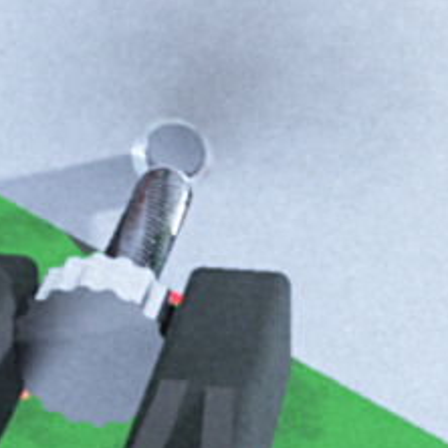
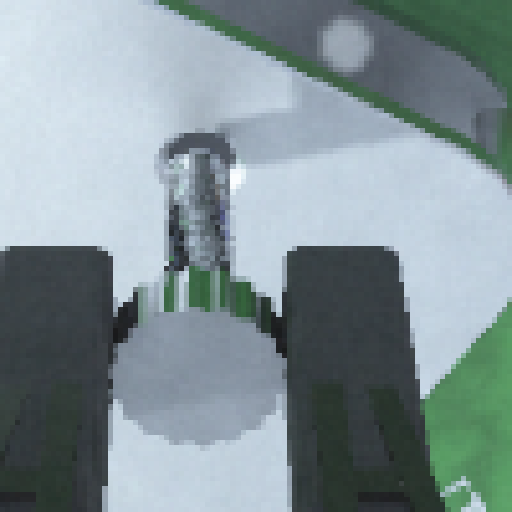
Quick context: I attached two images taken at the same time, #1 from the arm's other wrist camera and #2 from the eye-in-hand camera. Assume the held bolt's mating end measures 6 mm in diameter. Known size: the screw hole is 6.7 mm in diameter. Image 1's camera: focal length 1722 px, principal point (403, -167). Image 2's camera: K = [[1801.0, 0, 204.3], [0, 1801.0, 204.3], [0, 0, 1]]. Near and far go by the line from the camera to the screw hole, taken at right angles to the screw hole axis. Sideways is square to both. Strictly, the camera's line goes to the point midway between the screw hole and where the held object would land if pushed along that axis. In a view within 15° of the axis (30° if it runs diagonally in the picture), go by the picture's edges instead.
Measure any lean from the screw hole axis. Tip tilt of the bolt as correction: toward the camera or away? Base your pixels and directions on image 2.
As correction, the tip should be tilted 5° toward the camera.

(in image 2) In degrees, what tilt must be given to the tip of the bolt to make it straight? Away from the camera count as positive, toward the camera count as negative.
-5°

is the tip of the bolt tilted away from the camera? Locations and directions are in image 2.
yes

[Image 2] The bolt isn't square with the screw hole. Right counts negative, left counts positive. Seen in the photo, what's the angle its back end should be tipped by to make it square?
2°

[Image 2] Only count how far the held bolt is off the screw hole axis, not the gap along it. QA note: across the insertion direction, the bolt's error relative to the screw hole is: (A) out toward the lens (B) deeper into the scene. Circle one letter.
A

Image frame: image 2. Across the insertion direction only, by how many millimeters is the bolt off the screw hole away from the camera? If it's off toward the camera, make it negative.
-2.0 mm

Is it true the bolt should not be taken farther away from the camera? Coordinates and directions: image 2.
No
